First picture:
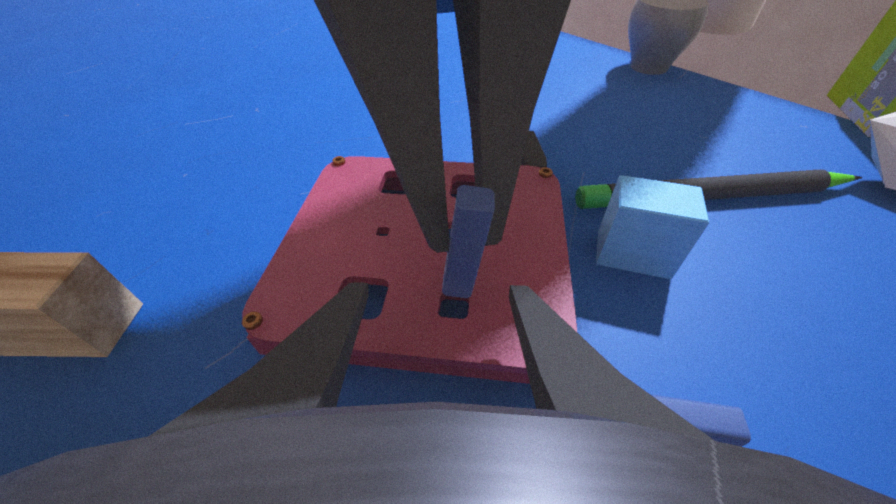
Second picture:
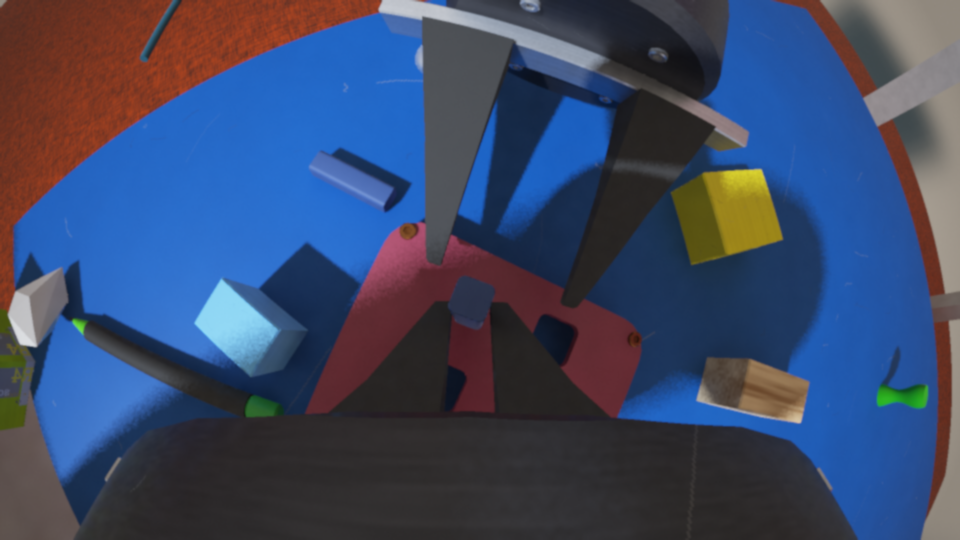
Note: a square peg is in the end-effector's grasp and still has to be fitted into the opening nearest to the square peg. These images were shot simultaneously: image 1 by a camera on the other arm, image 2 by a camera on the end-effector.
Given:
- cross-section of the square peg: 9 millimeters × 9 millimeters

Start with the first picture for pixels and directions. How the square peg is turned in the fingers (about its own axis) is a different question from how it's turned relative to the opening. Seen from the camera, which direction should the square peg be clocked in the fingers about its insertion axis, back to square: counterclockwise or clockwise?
counterclockwise
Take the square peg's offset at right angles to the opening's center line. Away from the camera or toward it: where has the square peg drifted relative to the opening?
Away from it
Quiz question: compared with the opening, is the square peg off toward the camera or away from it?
Away from it
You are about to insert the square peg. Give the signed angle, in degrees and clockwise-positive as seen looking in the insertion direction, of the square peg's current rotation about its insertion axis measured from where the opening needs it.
-3°
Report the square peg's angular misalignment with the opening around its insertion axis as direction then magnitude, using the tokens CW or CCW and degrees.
CCW 3
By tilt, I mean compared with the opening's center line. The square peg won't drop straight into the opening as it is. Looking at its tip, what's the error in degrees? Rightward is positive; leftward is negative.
-7°
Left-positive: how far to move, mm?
1.1 mm
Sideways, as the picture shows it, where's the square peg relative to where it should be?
Too far right
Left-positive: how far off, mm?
-1.1 mm
